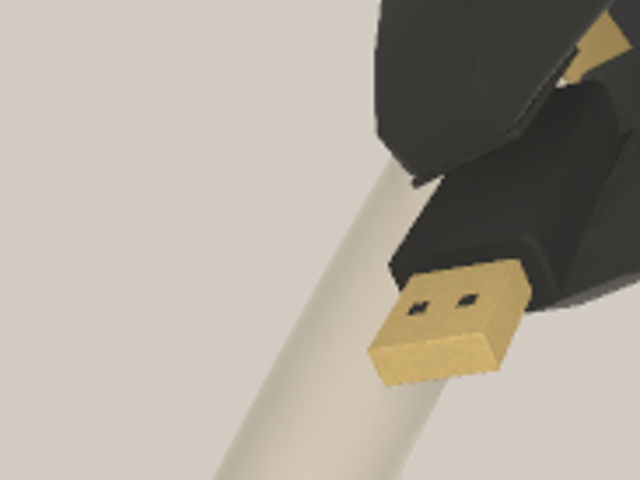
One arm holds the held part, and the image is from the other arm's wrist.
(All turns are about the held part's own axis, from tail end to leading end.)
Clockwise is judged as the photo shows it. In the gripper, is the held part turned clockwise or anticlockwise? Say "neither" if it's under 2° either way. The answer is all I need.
Clockwise

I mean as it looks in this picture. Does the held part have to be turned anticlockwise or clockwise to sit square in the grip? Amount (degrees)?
16° anticlockwise
